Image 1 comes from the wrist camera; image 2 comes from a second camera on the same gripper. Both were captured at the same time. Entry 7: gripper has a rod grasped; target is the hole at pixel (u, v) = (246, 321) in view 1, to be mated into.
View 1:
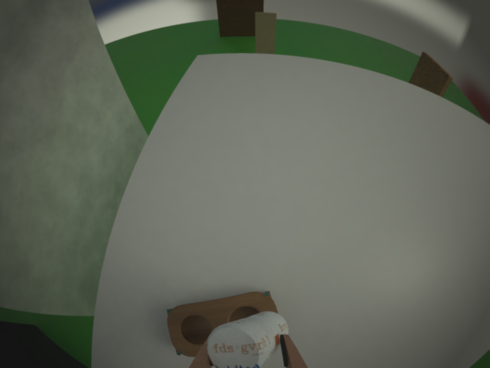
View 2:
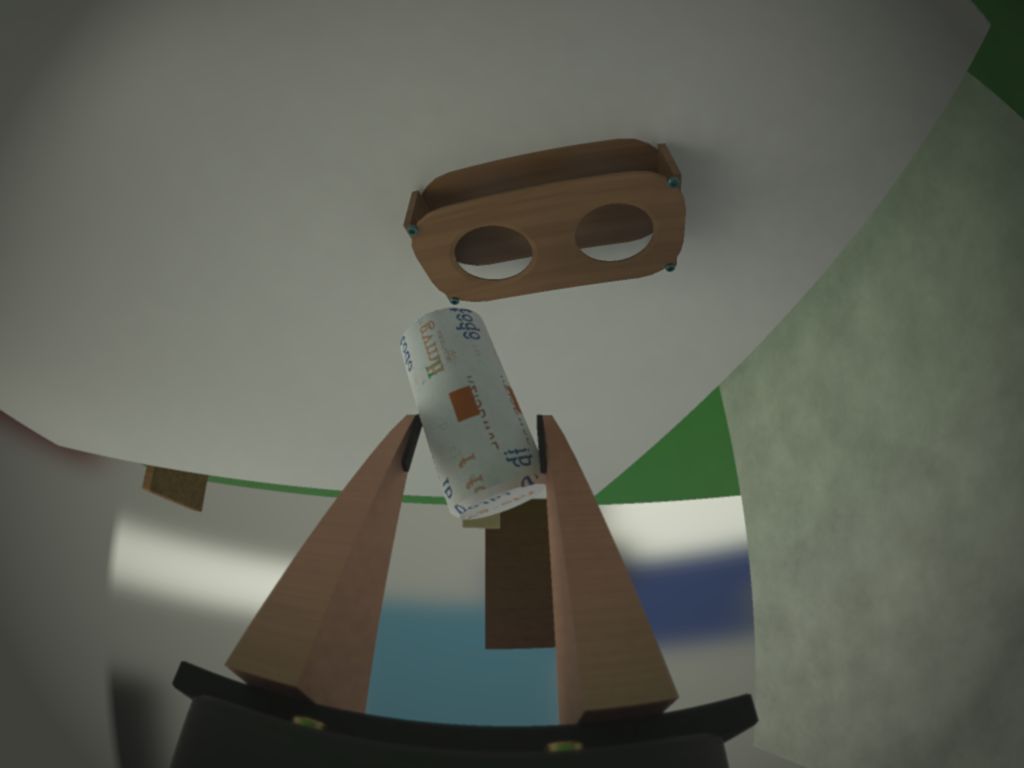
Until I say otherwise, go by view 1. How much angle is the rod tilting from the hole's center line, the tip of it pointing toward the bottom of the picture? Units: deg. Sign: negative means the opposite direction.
0.1
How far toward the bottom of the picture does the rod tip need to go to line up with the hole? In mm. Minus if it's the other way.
-0.6
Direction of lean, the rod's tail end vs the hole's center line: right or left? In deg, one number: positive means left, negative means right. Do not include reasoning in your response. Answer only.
20.3
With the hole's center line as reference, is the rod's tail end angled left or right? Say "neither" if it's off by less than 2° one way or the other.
Left
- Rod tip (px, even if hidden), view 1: [268, 329]
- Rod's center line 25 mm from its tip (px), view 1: [257, 336]
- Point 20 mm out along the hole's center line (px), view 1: [245, 325]
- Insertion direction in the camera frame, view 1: [0.03, 0.51, 0.86]
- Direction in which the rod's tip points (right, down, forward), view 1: [0.38, 0.47, 0.80]
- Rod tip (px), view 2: [441, 333]
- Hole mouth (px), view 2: [493, 256]
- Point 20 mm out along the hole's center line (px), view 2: [492, 294]
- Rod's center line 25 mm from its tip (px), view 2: [462, 393]
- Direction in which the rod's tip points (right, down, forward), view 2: [-0.35, -0.83, 0.44]
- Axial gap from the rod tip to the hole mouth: 37.6 mm
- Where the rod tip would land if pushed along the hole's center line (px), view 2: [449, 256]
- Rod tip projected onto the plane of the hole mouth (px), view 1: [265, 322]
